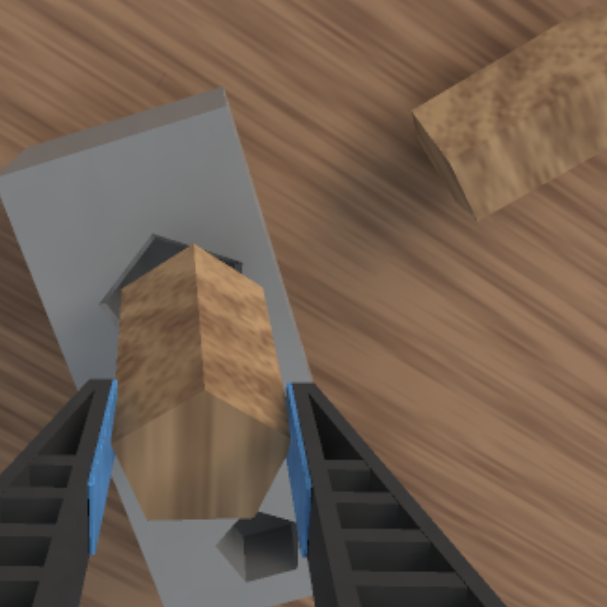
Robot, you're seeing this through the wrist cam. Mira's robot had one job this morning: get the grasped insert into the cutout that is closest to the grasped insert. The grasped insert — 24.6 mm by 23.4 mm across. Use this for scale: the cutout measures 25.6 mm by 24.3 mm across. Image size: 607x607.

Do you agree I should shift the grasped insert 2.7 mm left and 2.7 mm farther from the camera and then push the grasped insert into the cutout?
Not yet. Tilt the grasped insert's rear end 4.1 degrees left and 11.4 degrees closer to the camera, pivoting on its tip. Twist it 18.6 degrees counterclockwise, as seen from its rear end. Then make that move, and push it straight in.
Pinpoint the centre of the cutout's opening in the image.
[177, 305]
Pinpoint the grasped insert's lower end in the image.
[192, 307]
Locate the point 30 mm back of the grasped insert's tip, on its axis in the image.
[199, 423]
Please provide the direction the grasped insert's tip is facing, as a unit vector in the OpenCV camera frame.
[-0.06, -0.48, 0.88]
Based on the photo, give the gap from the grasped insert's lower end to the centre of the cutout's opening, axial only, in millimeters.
6.7 mm
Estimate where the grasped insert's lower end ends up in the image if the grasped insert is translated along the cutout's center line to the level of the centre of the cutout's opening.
[193, 293]
